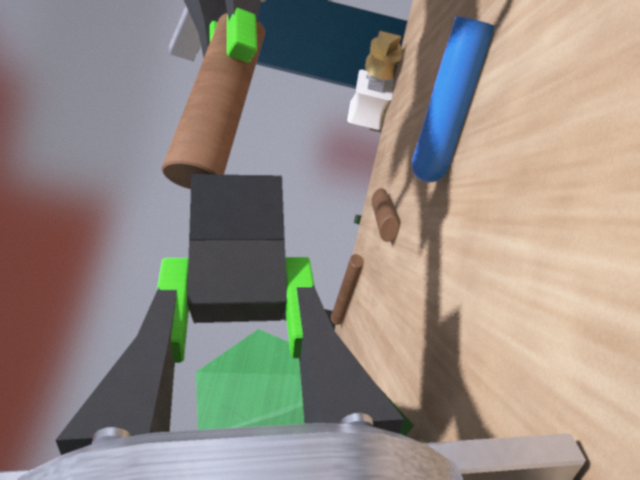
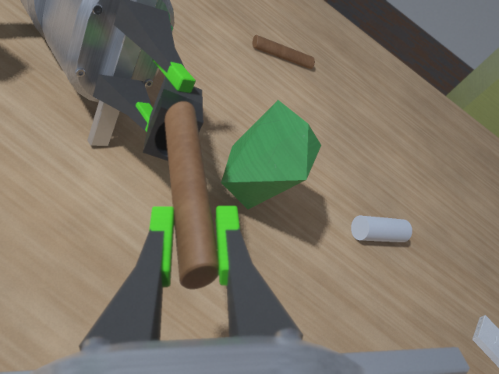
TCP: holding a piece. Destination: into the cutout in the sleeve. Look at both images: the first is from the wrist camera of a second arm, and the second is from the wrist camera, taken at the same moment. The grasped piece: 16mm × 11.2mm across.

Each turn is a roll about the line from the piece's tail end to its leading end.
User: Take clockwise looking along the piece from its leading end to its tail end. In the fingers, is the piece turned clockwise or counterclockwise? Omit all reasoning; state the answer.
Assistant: counterclockwise
